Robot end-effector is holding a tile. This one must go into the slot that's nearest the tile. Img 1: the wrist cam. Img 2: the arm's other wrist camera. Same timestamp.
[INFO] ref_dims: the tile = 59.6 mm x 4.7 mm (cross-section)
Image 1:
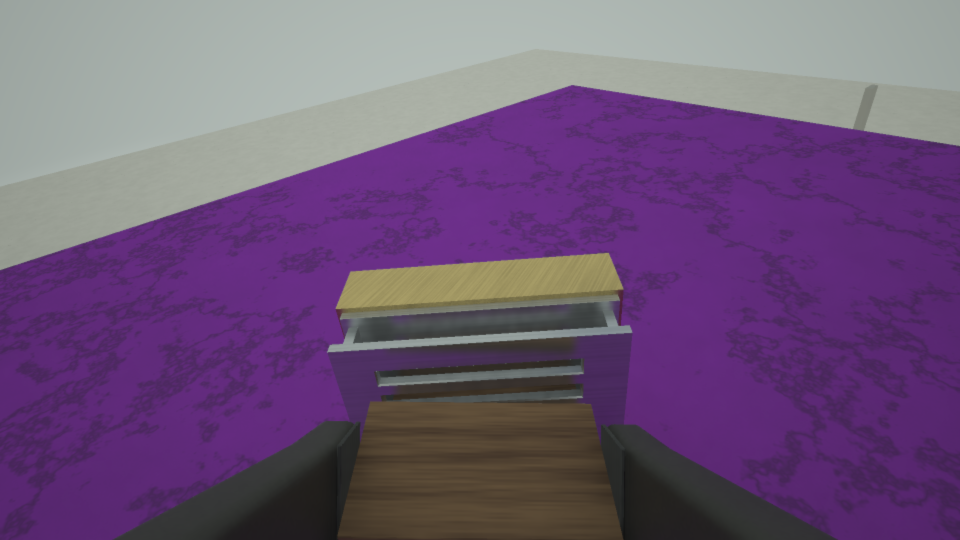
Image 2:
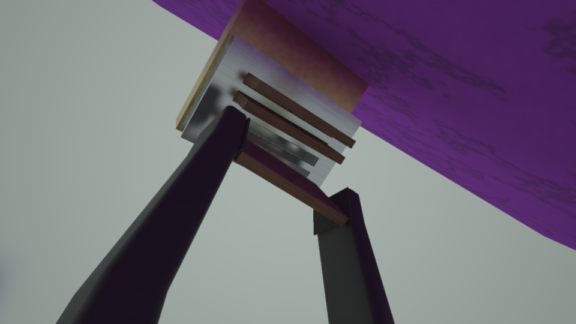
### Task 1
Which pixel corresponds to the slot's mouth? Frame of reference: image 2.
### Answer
(265, 154)
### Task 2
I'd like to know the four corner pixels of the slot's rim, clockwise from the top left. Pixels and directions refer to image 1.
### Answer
(375, 372), (582, 359), (582, 373), (378, 385)
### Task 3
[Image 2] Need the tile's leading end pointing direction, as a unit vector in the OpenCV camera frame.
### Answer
[-0.32, -0.35, 0.88]
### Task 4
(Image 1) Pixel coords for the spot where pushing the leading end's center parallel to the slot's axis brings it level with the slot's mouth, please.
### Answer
(480, 375)
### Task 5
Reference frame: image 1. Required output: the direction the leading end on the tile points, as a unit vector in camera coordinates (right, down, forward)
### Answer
[0.01, -0.54, 0.84]
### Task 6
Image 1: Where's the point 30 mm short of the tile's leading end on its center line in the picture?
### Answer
(480, 511)
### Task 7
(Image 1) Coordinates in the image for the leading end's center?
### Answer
(480, 408)
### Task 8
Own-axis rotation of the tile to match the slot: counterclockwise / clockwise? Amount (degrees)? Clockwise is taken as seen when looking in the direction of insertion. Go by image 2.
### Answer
counterclockwise, 6°
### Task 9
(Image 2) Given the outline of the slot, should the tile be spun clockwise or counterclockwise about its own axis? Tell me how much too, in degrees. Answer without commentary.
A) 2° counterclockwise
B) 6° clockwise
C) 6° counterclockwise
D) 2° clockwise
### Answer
C
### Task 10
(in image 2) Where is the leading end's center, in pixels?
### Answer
(272, 160)
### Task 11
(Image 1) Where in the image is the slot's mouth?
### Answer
(478, 372)
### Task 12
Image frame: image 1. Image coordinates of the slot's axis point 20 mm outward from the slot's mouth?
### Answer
(478, 427)
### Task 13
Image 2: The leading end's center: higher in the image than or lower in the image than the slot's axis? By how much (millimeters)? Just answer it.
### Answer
higher, 1.3 mm
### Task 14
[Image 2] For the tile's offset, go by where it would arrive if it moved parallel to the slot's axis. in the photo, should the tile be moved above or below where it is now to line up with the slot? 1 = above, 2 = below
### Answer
2
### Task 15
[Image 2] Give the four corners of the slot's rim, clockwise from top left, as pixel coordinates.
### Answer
(219, 125), (309, 172), (304, 179), (213, 134)
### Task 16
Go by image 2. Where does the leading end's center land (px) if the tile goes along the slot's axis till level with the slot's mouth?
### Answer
(266, 152)
